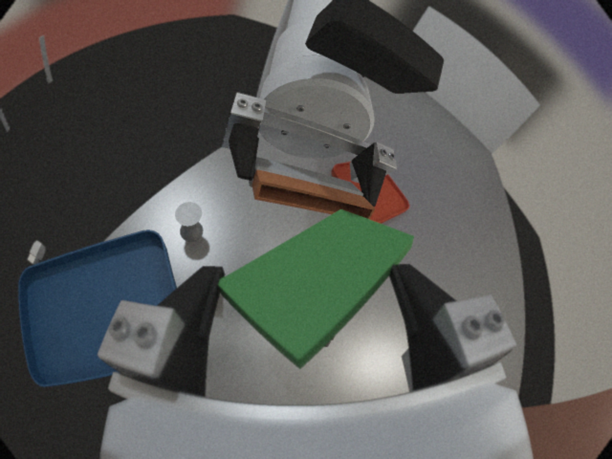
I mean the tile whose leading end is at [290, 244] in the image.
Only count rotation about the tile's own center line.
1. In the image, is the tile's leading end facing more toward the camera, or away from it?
away
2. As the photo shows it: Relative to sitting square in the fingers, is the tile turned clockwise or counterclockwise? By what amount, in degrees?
counterclockwise, 4°
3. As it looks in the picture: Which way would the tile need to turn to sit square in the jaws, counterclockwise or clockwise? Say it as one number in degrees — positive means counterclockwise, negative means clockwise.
-4
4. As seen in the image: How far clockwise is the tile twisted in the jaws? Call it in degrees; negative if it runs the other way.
-4
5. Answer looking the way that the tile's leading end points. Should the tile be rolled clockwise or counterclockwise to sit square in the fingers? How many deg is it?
clockwise, 4°
